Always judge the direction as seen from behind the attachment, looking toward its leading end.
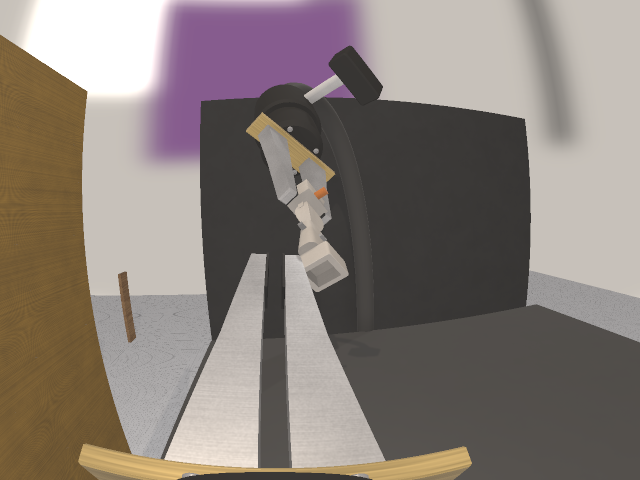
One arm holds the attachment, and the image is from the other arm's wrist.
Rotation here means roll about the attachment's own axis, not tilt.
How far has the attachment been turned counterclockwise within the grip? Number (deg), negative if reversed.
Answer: 12
